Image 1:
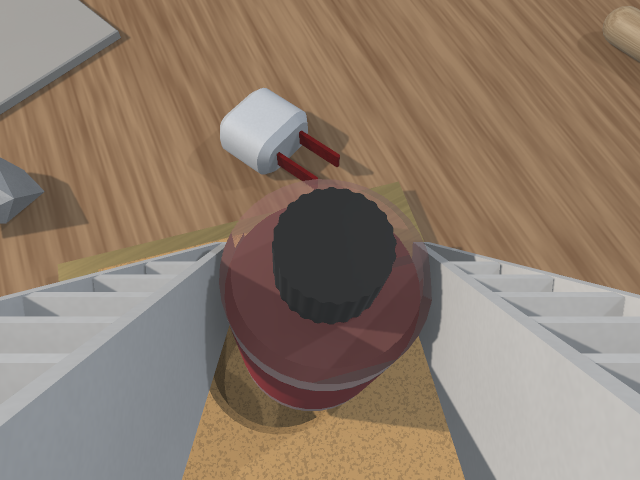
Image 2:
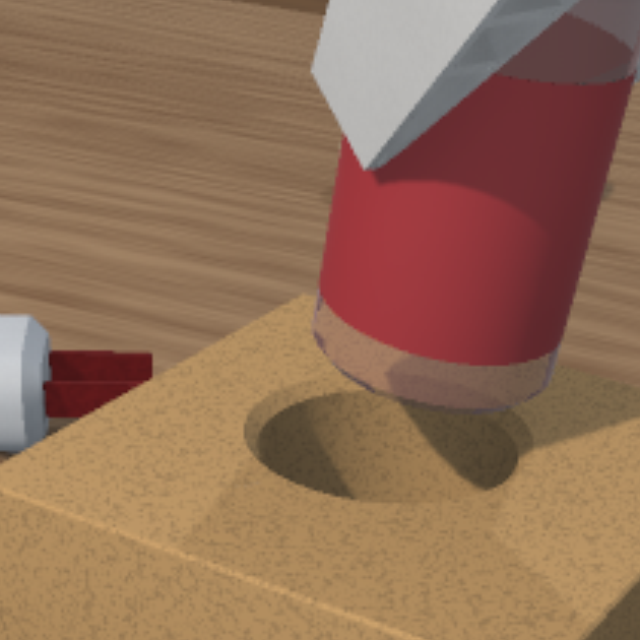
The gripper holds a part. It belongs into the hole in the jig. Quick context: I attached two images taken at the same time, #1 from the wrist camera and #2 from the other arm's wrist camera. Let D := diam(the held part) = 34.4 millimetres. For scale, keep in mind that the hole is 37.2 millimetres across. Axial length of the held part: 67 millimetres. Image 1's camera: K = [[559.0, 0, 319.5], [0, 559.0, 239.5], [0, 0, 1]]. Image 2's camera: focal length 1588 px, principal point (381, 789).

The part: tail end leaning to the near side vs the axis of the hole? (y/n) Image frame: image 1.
Yes

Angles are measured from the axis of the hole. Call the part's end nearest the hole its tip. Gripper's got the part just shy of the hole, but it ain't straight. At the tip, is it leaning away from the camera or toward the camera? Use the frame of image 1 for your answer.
Away

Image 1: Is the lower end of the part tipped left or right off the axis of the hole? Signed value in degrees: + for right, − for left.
-2.5

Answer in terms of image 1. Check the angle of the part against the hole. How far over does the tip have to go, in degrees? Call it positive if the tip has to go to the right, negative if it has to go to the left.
+2.5°
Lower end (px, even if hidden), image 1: (311, 339)
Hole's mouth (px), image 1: (281, 352)
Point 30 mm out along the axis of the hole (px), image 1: (273, 310)
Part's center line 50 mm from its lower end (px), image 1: (325, 280)
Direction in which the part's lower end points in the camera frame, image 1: [-0.06, 0.36, 0.93]
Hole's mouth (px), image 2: (389, 433)
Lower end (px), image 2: (430, 359)
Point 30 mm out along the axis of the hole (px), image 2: (401, 220)
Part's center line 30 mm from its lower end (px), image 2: (477, 146)
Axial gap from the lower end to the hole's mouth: 9 mm
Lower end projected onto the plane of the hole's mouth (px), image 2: (425, 416)
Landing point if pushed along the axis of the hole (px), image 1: (311, 350)
